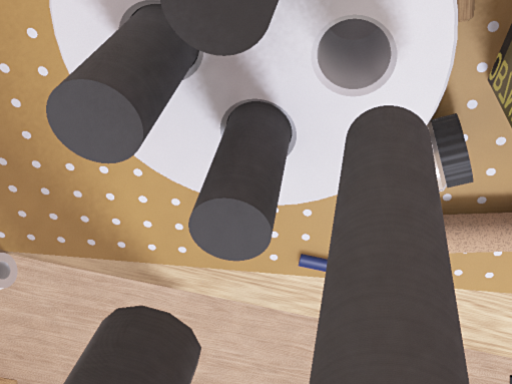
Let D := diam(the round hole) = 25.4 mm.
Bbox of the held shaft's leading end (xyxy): [345, 105, 431, 180]
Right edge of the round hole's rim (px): [391, 54]
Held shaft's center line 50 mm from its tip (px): [387, 259]
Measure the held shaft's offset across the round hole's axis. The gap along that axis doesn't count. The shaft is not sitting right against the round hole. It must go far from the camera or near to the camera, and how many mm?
Near to the camera, by 11 mm.
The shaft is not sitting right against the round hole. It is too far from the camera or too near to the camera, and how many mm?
Too far from the camera, by 11 mm.
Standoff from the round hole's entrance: 39 mm
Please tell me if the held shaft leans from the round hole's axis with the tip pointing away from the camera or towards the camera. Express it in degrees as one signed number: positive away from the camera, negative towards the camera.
4
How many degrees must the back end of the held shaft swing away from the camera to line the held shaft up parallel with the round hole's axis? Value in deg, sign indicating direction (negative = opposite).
4
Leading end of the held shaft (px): [387, 144]
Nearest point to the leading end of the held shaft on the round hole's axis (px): [354, 113]
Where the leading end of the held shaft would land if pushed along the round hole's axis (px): [381, 85]
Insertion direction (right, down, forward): [0.06, -0.59, 0.80]
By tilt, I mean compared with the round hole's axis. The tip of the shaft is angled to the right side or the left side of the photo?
It is angled to the right side.
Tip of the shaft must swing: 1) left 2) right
1
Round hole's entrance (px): [353, 57]
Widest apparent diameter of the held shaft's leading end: 86 px
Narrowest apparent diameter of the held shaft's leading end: 75 px
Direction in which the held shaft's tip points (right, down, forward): [0.12, -0.53, 0.84]
